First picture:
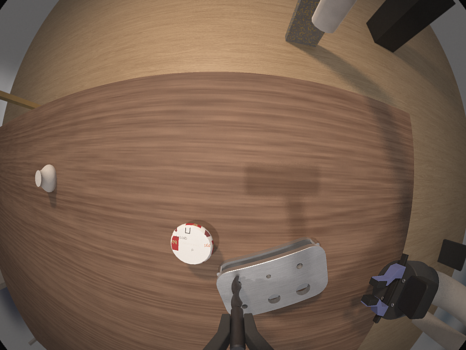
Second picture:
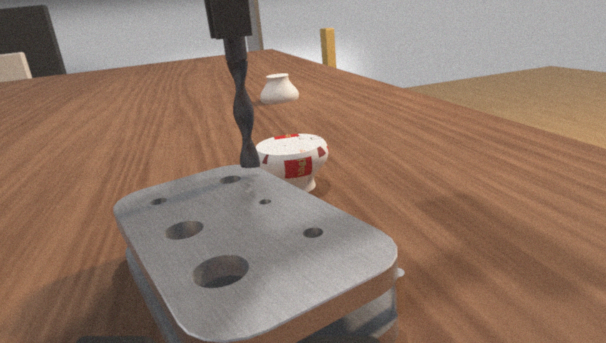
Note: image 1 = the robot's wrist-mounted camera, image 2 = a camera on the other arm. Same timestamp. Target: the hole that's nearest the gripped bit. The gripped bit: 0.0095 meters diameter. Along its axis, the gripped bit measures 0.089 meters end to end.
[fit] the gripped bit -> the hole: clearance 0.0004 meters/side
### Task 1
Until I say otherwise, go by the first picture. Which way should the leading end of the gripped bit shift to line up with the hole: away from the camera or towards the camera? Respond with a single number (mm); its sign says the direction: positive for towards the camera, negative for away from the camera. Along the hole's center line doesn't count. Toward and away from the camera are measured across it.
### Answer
-10.4
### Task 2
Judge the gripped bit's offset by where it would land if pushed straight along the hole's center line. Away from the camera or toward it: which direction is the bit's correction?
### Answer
Away from the camera.
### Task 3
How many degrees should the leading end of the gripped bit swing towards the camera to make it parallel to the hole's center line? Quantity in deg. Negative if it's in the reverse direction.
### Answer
1.0
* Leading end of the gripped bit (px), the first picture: (236, 278)
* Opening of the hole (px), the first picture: (236, 284)
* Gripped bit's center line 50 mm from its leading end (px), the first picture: (237, 311)
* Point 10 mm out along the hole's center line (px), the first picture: (236, 290)
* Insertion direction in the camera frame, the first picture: [0.01, 0.00, 1.00]
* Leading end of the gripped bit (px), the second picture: (250, 166)
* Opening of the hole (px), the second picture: (230, 179)
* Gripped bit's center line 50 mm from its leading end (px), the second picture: (236, 58)
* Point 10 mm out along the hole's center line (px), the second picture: (226, 159)
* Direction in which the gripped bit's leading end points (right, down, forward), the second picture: [0.08, 0.93, 0.36]
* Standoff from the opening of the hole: 4.3 mm
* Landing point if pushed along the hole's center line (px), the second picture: (251, 175)
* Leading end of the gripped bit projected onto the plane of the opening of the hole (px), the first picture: (236, 276)
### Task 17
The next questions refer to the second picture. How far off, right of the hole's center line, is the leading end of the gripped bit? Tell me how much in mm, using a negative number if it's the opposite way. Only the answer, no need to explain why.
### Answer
10.3
